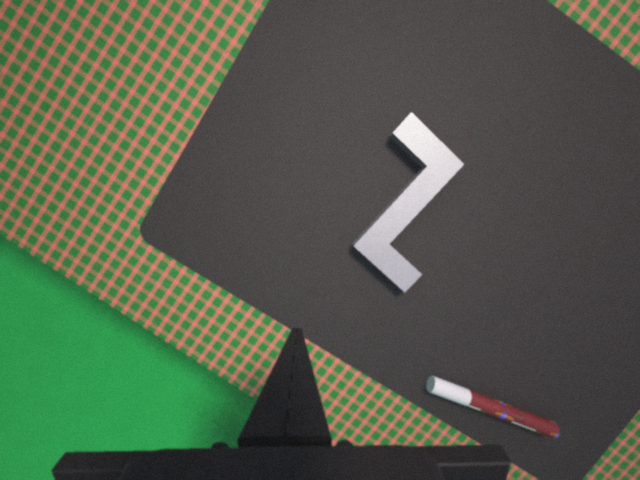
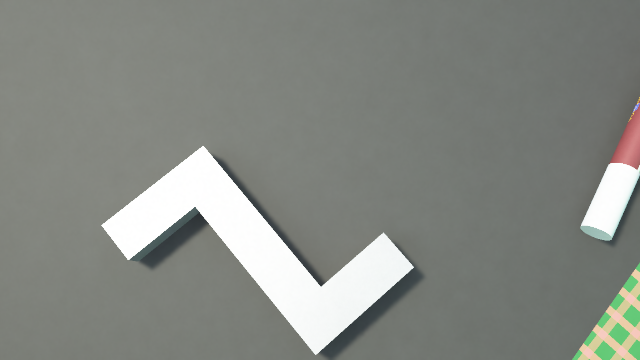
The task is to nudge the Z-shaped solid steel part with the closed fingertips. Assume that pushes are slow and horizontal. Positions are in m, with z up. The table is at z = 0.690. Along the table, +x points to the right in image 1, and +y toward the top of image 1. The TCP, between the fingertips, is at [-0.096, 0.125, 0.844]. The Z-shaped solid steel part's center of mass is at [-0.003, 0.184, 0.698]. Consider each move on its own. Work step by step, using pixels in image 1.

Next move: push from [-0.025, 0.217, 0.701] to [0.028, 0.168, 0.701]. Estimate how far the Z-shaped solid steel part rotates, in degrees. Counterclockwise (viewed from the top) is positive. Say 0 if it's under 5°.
Center of mass: [405, 205]
Path: [383, 170] to [438, 222]
Looking along the push, its line passes 0.009 m left of the center of mass.
Pushing on the left turns it clockwise.
Answer: -27

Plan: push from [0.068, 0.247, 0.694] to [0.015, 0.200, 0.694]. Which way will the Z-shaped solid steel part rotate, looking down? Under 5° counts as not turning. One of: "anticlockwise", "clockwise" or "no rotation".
Center of mass: [405, 205]
Path: [482, 137] to [424, 188]
The line of the push goes through the center of mass.
That leaves almost no lever to turn it.
Answer: no rotation

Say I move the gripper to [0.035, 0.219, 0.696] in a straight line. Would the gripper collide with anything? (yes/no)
Path of the gripper's tip: [297, 331] to [447, 167]
Height above the table: 0.154 m to 0.006 m
After 0.206 m, a finger hits the Z-shaped solid steel part at [442, 175].
Answer: yes

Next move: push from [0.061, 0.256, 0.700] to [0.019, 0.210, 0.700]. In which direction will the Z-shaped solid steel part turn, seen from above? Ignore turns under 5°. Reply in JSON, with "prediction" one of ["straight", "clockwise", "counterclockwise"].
Center of mass: [405, 205]
Path: [478, 125] to [431, 177]
Looking along the push, its line passes 0.001 m right of the center of mass.
That leaves almost no lever to turn it.
Answer: {"prediction": "straight"}

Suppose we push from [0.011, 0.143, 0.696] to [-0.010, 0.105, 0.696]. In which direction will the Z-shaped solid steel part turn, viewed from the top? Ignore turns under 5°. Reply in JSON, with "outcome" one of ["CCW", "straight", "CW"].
Center of mass: [405, 205]
Path: [417, 248] to [395, 286]
Looking along the push, its line passes 0.031 m left of the center of mass.
Pushing on the left turns it clockwise.
Answer: {"outcome": "CW"}

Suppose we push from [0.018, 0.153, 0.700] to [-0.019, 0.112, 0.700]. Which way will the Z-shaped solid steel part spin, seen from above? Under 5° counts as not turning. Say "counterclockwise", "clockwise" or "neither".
Center of mass: [405, 205]
Path: [427, 238] to [387, 280]
Looking along the push, its line passes 0.036 m left of the center of mass.
Pushing on the left turns it clockwise.
Answer: clockwise

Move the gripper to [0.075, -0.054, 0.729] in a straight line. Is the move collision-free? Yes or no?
Path of the gripper's tip: [297, 331] to [488, 460]
Height above the table: 0.154 m to 0.039 m
Nothing is in the way.
Answer: Yes

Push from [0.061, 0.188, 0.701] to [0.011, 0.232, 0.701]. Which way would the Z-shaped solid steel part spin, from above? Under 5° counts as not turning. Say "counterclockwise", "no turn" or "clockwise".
Center of mass: [405, 205]
Path: [474, 201] to [423, 152]
Looking along the push, its line passes 0.045 m right of the center of mass.
Pushing on the right turns it counterclockwise.
Answer: counterclockwise
